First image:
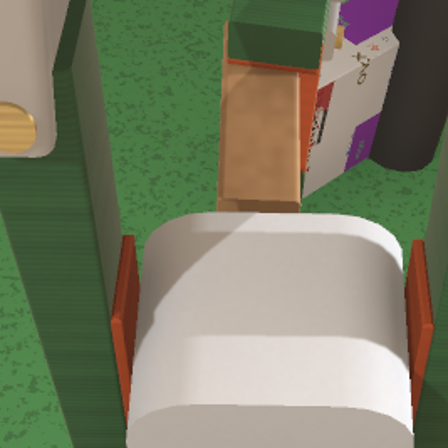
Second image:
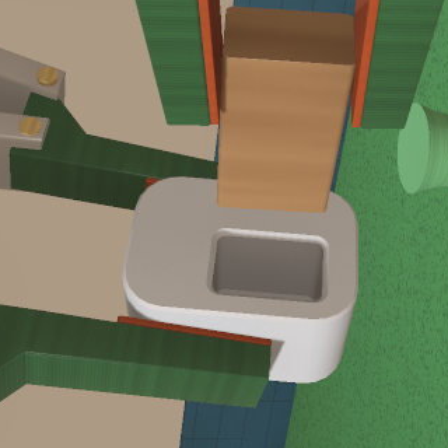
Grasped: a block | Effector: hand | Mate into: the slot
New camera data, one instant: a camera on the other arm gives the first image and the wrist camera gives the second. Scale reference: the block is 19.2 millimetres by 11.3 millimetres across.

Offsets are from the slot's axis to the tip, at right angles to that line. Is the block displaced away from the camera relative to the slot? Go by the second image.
Yes
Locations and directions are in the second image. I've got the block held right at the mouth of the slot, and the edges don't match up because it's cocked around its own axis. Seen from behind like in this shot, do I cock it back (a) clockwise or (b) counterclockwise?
a
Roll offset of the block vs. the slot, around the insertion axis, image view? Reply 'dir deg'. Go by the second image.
ccw 2.5
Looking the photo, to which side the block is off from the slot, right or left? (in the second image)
Left
